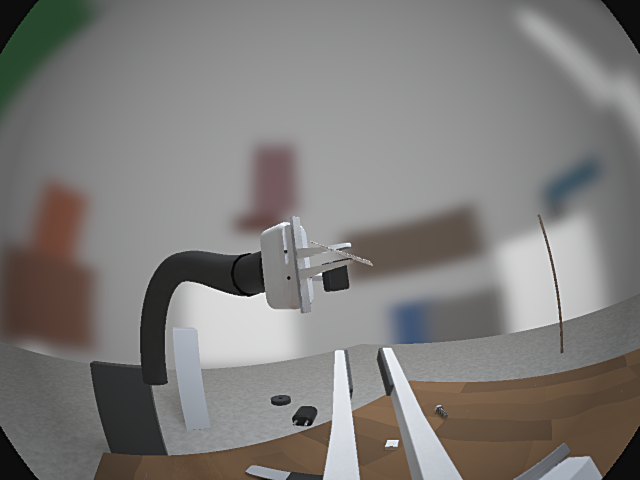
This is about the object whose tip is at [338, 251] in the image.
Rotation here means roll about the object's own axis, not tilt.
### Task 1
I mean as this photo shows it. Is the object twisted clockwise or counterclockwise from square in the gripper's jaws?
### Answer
Clockwise
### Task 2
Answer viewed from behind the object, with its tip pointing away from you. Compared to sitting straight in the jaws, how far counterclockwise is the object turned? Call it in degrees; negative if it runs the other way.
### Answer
28
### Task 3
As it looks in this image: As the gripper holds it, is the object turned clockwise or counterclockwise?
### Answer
Clockwise
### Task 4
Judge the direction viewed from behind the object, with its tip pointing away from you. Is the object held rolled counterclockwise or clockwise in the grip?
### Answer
Counterclockwise
